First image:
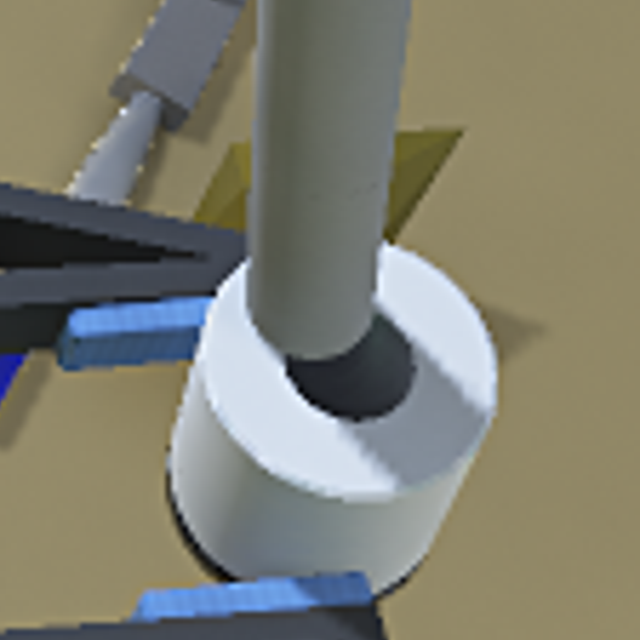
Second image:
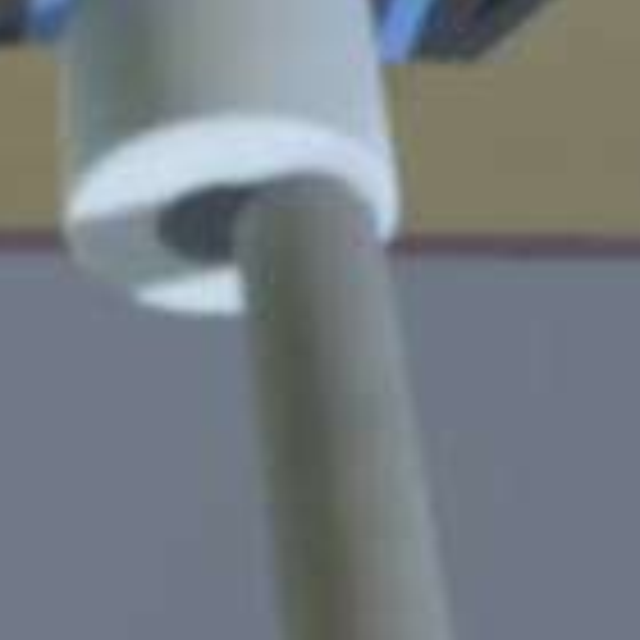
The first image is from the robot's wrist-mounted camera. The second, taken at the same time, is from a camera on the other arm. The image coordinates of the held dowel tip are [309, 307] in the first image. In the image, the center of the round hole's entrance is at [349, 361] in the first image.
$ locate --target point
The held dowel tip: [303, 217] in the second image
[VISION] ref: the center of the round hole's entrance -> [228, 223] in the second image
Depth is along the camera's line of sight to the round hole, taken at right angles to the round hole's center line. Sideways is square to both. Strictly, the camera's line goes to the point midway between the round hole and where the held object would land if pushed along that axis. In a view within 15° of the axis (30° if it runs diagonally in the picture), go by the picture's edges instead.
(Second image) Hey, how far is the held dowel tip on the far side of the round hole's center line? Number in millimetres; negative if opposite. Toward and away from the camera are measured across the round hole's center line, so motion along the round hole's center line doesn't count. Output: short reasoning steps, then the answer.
The second image: tip at [303, 217], round hole at [228, 223]
The first image: tip at [309, 307], round hole at [349, 361]
Let g be the gap along the axis, d the offset away from the second image's camera, and s the offset to the right in the second image
s ≈ 4.3 mm
In the second image it looks 0.0 mm out along the axis: 0.8 g + 0.59 d - 0.01 s = 0.0
In the first image it looks -3.6 mm across the axis (right is positive): 0.69 d - 0.73 s = -3.6
Solving: g = 0.5 mm, d = -0.7 mm
=> -0.7
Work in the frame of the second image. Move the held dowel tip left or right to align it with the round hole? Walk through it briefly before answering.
Tip at [303, 217], round hole at [228, 223]
Gap along the axis ≈ 0.5 mm
Pushed straight in, it lands at [303, 210]
Its miss has a component of 75.9 px right
Scale that way ≈ 17.81 px/mm
Offset = 75.9 / 17.81 = 4.3 mm
=> Left
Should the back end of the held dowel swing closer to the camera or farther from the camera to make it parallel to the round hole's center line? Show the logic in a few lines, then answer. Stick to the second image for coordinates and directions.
If it were straight, the held dowel would be seen about 54° from end-on
It's seen about 47° from end-on
Its back end leans 54 - 47 = 7° closer to the camera, so its tip points farther from the camera
=> Farther
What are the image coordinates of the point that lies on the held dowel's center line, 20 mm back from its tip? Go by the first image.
[320, 174]
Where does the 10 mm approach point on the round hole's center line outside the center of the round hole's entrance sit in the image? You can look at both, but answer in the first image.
[374, 296]
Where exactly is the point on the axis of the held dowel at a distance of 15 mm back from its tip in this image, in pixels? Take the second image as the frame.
[333, 420]
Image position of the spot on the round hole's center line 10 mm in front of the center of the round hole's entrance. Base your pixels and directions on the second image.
[240, 366]
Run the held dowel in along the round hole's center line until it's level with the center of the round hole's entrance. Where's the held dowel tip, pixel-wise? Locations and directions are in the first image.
[308, 310]
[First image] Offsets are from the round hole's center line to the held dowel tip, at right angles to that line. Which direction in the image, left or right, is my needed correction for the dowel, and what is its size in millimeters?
Right, 3.5 mm
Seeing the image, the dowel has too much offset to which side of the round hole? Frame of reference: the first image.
The left
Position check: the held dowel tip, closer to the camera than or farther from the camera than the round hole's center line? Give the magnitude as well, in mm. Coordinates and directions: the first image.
2.5 mm farther
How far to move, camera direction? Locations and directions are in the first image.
2.5 mm toward the camera.
